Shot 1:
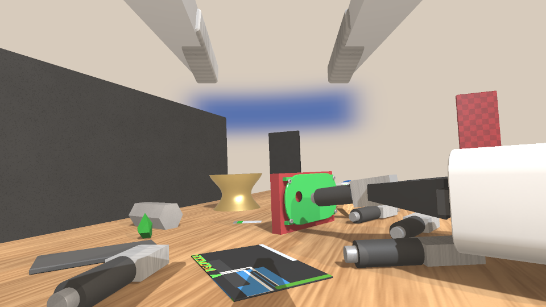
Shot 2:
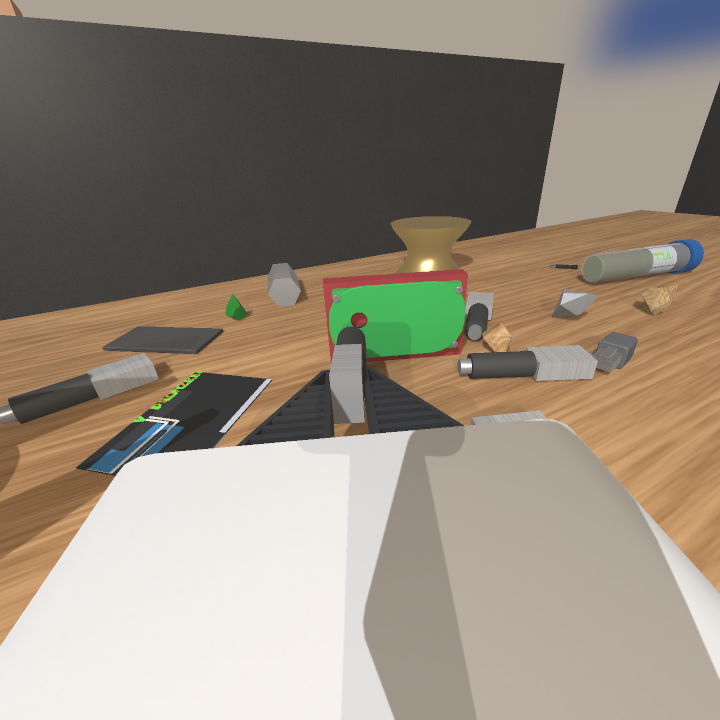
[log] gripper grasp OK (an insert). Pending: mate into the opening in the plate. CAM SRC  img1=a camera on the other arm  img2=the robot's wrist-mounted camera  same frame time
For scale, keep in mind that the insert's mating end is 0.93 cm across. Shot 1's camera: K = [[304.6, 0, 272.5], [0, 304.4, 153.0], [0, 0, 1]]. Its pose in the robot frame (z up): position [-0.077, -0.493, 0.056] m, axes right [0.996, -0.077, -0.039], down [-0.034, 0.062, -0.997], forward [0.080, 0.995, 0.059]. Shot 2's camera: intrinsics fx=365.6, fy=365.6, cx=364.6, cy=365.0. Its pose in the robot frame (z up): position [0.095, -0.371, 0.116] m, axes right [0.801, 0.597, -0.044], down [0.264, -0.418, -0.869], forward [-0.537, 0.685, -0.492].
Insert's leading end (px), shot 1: (314,198)
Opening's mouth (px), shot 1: (298,196)
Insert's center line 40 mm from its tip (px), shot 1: (353,193)
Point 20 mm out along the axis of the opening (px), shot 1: (316,197)
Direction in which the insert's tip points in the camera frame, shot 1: [-0.66, 0.19, 0.73]
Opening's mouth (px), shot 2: (359,320)
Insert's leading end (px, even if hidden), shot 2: (351,336)
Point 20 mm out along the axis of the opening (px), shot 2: (361,334)
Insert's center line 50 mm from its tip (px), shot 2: (349,373)
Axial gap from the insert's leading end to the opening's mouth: 21 mm
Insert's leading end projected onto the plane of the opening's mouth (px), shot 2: (349,321)
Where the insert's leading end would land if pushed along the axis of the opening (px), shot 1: (295,197)
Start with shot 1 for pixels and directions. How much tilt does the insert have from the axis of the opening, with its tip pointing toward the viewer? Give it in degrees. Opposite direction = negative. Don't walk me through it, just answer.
-5
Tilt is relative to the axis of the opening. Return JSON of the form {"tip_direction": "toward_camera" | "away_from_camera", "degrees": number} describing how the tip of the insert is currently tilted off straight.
{"tip_direction": "away_from_camera", "degrees": 5}
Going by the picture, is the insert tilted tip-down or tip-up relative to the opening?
tip-down
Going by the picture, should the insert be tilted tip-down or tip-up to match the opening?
tip-up
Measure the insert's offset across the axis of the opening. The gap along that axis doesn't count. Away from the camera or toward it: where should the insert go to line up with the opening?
Away from it
